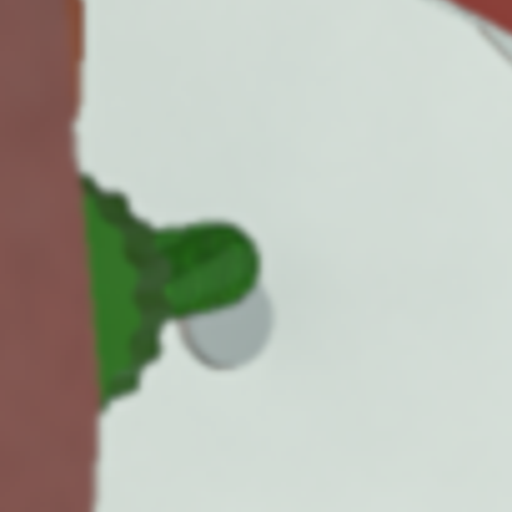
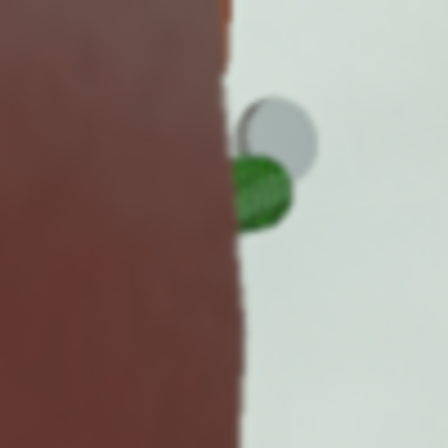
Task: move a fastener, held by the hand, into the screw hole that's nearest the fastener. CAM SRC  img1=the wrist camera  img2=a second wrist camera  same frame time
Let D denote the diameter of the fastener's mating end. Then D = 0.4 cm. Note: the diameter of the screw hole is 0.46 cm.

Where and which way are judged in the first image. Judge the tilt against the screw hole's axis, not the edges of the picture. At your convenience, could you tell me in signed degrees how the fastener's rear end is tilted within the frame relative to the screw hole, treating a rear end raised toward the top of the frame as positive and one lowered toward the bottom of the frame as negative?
-4.2°
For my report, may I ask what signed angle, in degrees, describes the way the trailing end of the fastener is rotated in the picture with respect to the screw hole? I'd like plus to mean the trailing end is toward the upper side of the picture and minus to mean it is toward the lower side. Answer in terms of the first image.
-4.2°
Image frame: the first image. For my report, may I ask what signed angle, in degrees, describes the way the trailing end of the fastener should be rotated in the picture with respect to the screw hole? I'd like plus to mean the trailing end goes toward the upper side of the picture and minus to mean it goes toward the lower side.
+4.2°
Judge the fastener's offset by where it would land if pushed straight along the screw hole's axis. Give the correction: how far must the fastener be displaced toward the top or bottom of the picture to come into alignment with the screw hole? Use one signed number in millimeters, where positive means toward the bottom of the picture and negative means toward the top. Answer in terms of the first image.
+2.4 mm
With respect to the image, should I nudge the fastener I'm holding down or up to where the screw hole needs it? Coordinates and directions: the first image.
down
